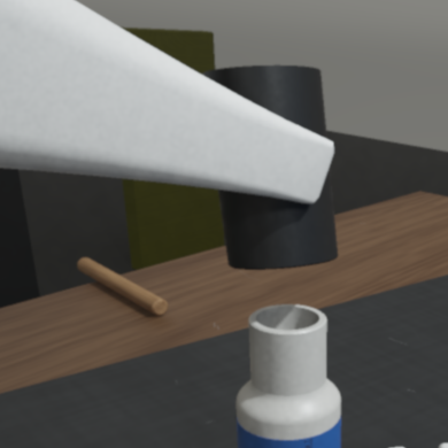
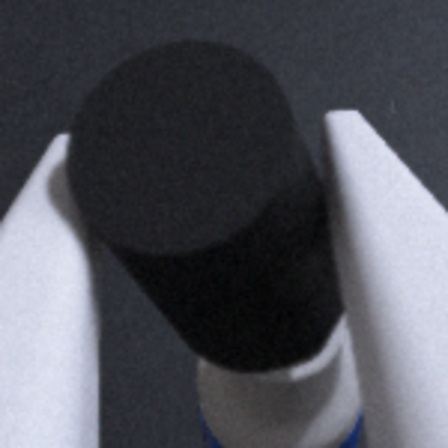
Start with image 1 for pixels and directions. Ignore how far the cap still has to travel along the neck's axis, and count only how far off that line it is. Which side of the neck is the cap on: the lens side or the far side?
the far side
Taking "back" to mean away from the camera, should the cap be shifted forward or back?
forward
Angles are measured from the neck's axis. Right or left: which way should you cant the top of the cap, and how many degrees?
Right, 6 degrees
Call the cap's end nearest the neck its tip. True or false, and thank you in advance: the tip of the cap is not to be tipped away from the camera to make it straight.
False
